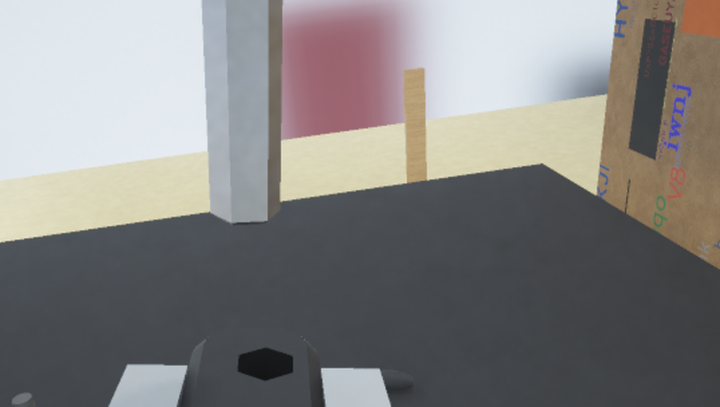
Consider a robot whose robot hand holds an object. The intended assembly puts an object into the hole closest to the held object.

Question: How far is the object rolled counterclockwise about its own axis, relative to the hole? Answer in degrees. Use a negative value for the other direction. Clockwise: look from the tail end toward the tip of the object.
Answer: -20
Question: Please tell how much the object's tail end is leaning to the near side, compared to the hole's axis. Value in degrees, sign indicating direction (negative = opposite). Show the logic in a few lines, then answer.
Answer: If it were straight, the object would be seen about 71° from end-on
It's seen about 70° from end-on
Its tail end leans 71 - 70 = 1° to the near side, so its tip points to the far side
Answer: 1
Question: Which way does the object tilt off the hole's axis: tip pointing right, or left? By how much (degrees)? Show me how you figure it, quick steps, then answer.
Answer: Tip at (245, 215)
20 mm back along its center line: (243, 54)
If it were straight, that would be at (245, 53)
The difference has a component of 2.3 px left
At about 8.48 px/mm, that's 2.3 / 8.48 = 0.3 mm
Its tail end leans asin(0.3 / 20) = 1° that way, so its tip points right
Answer: 1° right
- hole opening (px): (265, 363)
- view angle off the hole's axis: 58°
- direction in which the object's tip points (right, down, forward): [-0.02, 0.88, 0.48]
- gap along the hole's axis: 23.8 mm
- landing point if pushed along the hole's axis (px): (245, 367)
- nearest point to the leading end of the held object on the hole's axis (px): (267, 213)
